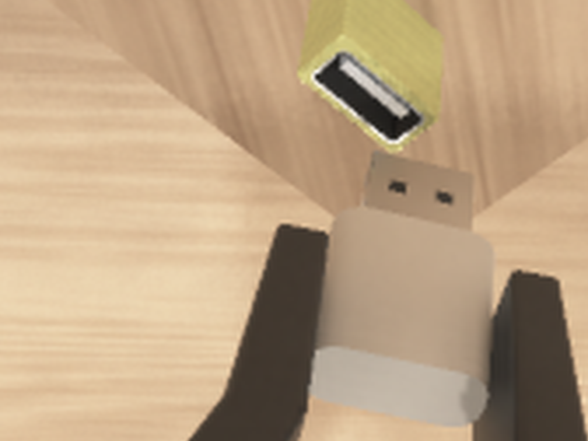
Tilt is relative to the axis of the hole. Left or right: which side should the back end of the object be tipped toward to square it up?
Right
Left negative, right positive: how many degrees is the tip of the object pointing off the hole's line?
2°
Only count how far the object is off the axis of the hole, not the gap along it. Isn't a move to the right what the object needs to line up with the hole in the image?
No
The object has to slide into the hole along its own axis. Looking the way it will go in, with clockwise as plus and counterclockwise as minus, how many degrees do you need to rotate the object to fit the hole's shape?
+32°
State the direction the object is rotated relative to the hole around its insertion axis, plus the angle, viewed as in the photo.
counterclockwise, 32°
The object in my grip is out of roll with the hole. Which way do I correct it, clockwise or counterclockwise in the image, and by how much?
Clockwise, by 32°.
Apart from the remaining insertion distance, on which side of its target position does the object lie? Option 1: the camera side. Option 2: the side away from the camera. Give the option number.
2
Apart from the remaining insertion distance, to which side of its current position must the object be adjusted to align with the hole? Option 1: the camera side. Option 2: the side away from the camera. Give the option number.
1
